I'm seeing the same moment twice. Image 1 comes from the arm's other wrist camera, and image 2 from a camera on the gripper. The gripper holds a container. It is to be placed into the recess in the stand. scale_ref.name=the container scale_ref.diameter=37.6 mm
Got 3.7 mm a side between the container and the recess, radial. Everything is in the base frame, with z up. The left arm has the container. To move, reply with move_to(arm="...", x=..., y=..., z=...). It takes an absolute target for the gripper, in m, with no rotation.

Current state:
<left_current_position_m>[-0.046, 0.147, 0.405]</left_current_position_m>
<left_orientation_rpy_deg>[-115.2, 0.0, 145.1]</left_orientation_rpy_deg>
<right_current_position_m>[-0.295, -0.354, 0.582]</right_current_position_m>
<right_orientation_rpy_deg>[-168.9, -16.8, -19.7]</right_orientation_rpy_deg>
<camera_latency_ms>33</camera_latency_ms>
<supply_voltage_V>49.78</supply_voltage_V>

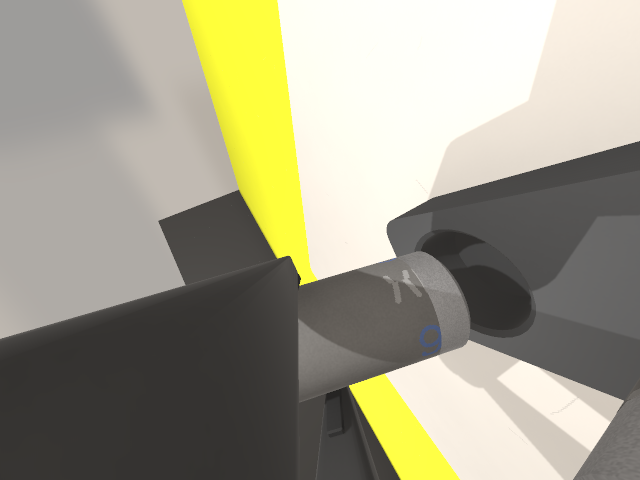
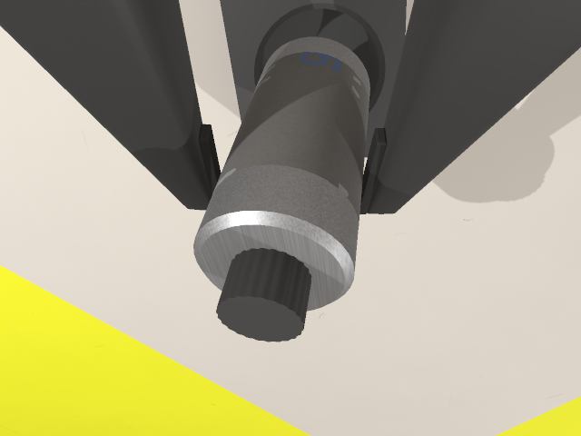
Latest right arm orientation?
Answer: [-168.9, -16.8, -19.7]

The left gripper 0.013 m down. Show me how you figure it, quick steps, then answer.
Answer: Now at [-0.046, 0.147, 0.405]
Move by [0.000, 0.000, -0.013]
x: -0.046 + 0.000 = -0.046
y: 0.147 + 0.000 = 0.147
z: 0.405 - 0.013 = 0.392
So: move_to(arm="left", x=-0.046, y=0.147, z=0.392)
